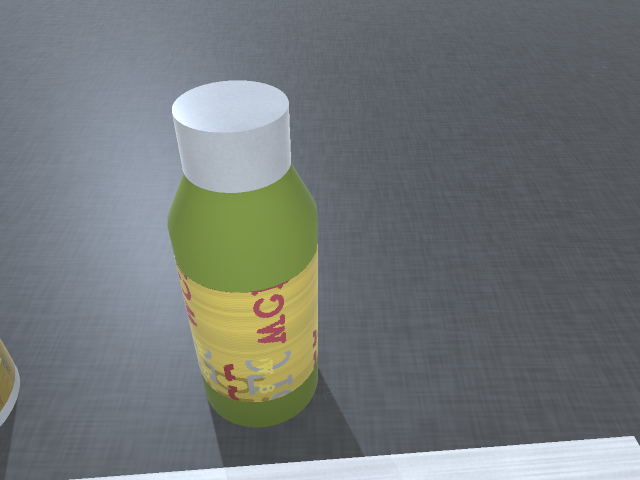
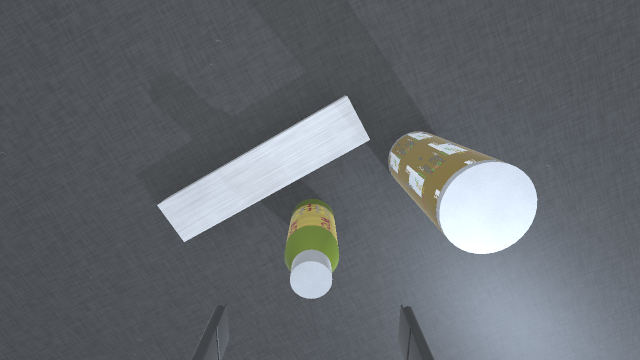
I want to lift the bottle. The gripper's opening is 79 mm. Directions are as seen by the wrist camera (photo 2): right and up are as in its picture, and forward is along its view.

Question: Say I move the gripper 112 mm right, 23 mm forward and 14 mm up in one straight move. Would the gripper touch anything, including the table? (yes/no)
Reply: no

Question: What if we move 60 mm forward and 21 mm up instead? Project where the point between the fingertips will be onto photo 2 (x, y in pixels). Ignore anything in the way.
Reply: (315, 249)

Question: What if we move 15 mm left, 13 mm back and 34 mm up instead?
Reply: (278, 255)
